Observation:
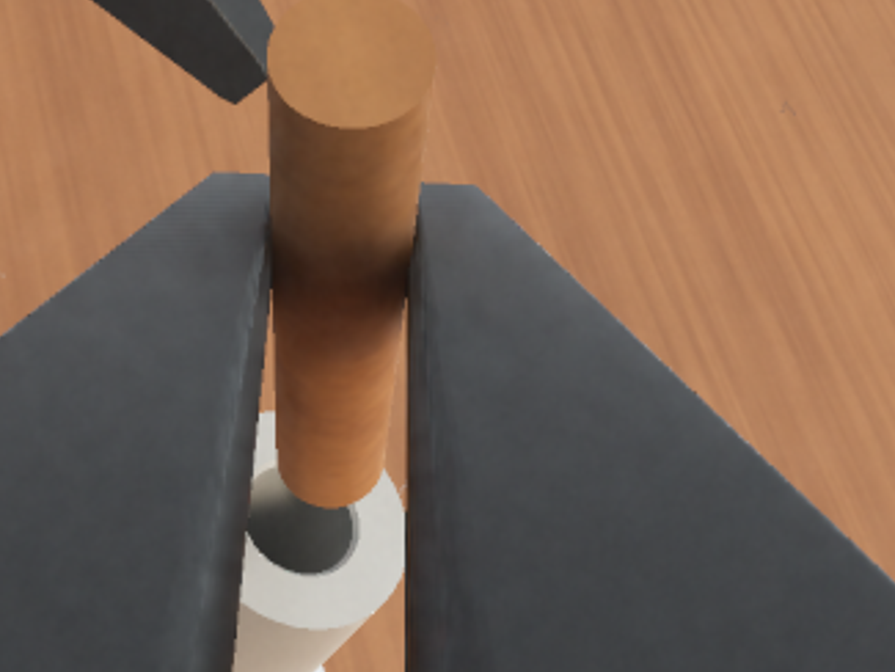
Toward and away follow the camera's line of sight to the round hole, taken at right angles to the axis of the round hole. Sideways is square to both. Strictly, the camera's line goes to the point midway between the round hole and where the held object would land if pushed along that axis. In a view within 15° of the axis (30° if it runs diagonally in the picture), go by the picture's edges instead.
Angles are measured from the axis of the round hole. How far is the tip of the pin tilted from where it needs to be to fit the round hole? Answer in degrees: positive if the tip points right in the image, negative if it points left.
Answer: +12°
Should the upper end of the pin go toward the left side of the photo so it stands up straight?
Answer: No
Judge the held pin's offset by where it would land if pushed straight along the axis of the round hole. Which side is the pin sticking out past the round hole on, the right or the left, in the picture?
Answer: left
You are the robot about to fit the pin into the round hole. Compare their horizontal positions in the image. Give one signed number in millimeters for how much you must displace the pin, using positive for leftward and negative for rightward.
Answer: -1 mm
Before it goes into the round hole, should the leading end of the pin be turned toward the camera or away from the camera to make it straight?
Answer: toward
